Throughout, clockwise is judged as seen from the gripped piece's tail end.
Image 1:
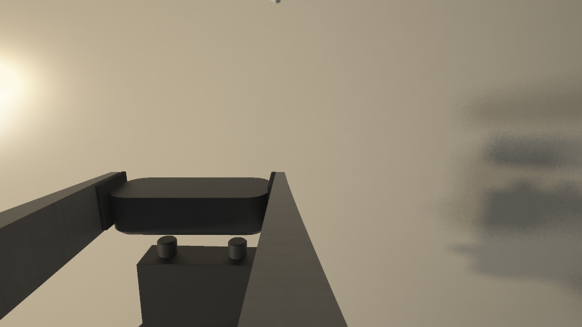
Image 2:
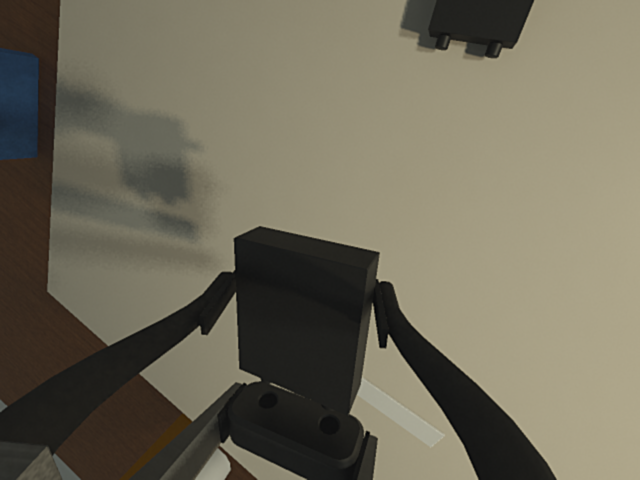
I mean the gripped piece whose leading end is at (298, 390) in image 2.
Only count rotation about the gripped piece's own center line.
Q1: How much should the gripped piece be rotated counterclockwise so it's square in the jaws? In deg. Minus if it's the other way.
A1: 19
